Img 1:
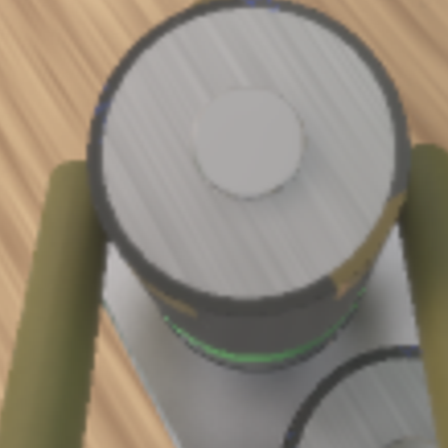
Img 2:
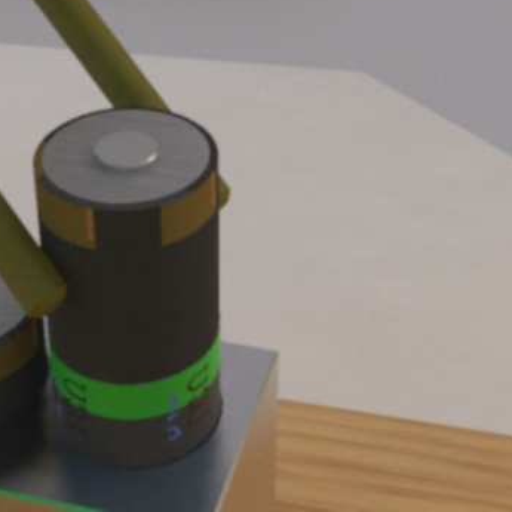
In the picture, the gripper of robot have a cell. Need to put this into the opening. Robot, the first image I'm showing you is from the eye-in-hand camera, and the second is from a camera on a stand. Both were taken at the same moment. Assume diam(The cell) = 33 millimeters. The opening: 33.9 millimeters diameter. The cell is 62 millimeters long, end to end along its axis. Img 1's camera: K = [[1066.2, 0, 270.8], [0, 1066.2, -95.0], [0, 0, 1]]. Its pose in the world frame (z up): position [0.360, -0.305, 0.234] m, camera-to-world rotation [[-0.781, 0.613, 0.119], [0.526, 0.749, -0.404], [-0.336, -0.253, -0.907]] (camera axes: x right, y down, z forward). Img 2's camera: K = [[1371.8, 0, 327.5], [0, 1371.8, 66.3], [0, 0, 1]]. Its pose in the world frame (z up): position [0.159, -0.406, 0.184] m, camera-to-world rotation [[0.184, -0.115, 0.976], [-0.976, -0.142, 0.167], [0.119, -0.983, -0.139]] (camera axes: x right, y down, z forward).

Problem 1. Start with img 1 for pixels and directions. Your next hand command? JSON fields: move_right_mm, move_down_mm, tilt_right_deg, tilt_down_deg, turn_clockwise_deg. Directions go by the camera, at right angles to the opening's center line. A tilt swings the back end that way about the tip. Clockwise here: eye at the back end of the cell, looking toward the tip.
{"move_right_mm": 0.0, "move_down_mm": -0.1, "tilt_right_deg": 0, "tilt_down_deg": 0, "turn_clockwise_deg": 0}
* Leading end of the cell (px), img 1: [258, 252]
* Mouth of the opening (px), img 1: [258, 251]
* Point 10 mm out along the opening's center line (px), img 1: [256, 238]
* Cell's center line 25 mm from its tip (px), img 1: [255, 217]
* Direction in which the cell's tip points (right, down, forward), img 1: [0.00, 0.47, 0.88]
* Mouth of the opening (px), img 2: [138, 406]
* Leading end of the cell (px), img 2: [138, 405]
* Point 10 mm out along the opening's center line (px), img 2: [137, 369]
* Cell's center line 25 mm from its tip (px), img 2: [133, 309]
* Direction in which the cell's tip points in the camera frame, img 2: [-0.03, 0.86, 0.51]
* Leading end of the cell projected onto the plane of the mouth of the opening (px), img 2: [138, 406]
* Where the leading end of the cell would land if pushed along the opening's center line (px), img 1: [258, 252]

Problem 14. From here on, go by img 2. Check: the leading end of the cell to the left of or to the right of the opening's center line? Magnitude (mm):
0.1 mm left
